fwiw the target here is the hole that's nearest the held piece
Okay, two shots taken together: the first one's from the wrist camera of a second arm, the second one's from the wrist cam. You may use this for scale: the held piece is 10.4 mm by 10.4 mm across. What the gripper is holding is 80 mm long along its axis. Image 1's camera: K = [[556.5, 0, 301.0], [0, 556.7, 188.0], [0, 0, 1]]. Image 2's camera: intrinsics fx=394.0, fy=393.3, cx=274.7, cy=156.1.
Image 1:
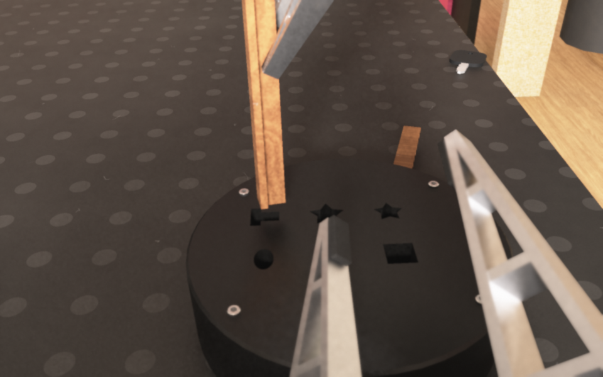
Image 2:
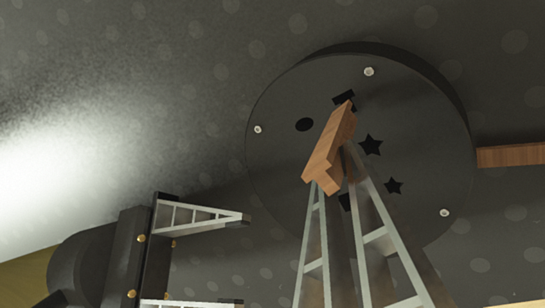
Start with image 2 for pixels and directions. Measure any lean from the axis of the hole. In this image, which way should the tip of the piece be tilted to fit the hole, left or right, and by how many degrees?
Right, 6 degrees

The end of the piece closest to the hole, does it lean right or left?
It leans left.

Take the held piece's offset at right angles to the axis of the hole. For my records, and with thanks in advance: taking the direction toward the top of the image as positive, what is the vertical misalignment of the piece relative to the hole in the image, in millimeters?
-2.6 mm

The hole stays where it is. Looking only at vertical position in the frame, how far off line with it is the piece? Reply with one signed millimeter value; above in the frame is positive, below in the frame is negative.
-2.6 mm

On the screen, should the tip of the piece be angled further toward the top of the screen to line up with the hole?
Yes

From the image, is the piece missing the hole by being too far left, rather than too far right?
No

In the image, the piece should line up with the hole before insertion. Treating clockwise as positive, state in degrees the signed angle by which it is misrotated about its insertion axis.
-11°

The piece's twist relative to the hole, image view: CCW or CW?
CCW

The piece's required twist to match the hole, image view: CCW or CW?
CW
